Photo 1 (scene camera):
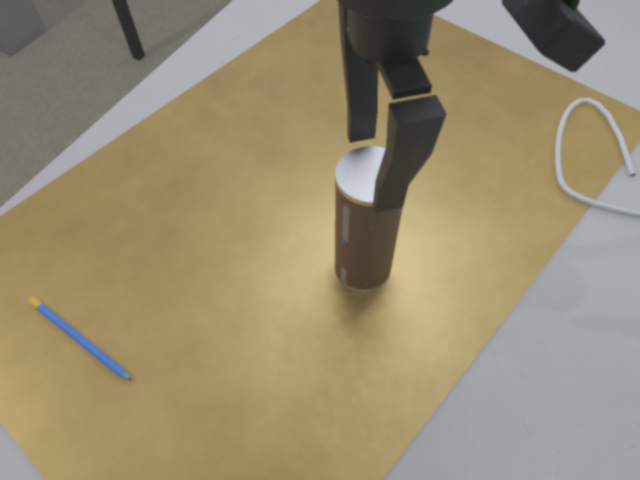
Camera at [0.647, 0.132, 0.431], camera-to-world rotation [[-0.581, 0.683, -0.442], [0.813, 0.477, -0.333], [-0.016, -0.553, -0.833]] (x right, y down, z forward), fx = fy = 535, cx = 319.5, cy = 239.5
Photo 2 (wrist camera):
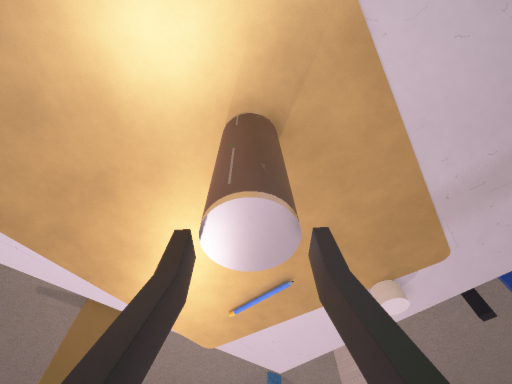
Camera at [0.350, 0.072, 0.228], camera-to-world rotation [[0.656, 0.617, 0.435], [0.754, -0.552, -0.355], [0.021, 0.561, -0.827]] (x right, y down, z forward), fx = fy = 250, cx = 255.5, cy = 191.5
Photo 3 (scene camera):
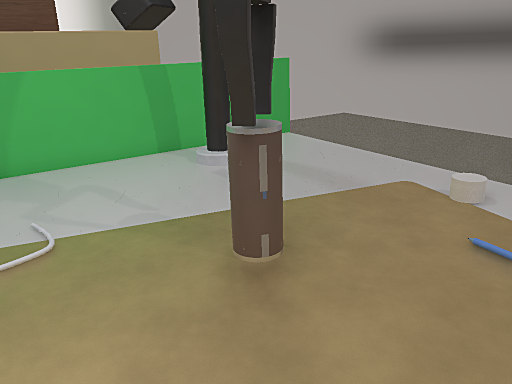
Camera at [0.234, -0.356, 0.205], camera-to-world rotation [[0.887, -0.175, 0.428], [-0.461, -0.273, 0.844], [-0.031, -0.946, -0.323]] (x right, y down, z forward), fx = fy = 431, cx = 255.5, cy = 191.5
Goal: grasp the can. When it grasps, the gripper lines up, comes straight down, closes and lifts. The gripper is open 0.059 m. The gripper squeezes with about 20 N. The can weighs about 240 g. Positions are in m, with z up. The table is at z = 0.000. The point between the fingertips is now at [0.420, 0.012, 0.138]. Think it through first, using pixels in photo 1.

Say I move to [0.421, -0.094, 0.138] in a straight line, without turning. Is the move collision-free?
Path of the gripper's tip: [373, 169] to [258, 112]
Height above the table: 0.138 m to 0.138 m
Nothing is in the way.
Answer: Yes
